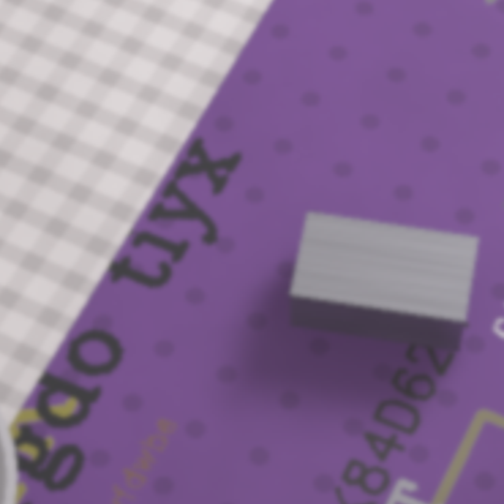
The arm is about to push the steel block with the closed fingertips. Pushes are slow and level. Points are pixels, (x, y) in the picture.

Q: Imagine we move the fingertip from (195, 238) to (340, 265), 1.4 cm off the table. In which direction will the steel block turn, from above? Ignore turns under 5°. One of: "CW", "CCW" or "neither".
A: neither
